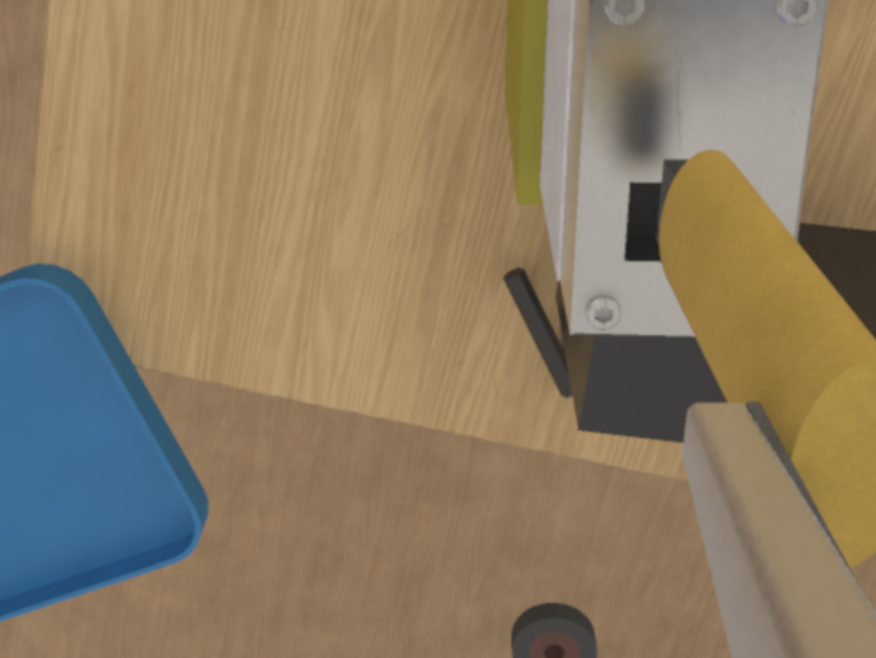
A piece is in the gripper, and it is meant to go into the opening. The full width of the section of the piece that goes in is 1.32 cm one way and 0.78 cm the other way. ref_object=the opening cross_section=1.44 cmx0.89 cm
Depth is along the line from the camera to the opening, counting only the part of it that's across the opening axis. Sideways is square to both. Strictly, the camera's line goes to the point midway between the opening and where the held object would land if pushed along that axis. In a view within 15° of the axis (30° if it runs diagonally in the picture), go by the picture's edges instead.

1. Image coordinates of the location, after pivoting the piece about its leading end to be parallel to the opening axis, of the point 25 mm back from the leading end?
(719, 261)
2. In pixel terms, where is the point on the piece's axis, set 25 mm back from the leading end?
(728, 269)
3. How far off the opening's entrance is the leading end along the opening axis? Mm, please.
20 mm
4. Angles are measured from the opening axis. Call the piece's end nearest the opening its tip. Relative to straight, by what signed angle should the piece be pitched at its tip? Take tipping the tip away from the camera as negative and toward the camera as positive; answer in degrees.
-3.8°
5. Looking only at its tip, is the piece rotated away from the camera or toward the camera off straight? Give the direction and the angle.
Toward the camera, 3.8°
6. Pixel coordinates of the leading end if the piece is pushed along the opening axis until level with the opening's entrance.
(662, 158)
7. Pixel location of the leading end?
(684, 198)
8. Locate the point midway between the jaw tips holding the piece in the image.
(814, 427)
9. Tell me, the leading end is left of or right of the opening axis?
right
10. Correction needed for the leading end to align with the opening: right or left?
left
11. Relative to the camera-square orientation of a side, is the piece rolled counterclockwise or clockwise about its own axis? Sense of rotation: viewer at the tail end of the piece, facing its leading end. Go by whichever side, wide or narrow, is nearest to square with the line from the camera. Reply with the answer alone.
clockwise
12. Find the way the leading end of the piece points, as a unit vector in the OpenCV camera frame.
[0.02, -0.38, 0.92]
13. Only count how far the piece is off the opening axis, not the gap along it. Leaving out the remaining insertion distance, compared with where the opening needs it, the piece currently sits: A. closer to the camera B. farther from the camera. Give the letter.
A
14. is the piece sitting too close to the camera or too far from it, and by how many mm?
too close to the camera, 10 mm
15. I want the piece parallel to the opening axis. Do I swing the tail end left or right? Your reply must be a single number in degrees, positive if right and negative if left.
-1.6
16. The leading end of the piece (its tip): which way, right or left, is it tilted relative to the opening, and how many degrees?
Left, 1.6°
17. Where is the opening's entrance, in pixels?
(653, 222)
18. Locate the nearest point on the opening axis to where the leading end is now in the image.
(673, 268)
